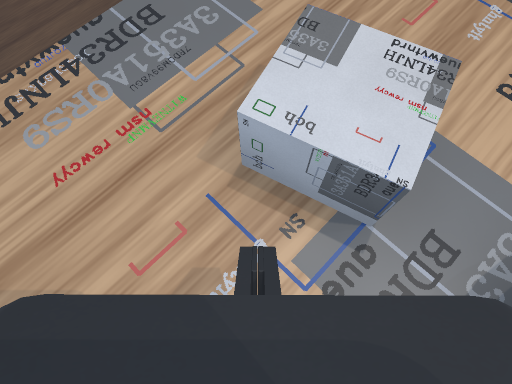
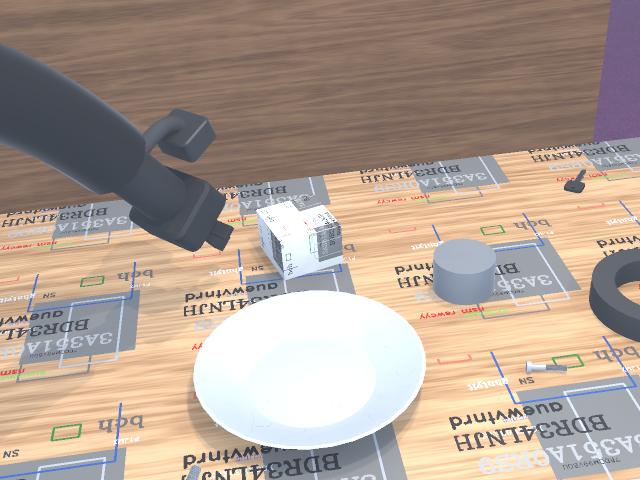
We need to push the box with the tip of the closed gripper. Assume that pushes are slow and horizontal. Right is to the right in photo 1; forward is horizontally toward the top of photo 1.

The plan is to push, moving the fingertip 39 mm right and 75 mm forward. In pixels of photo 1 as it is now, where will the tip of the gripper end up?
(351, 85)

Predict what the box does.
It slides along with almost no turn.
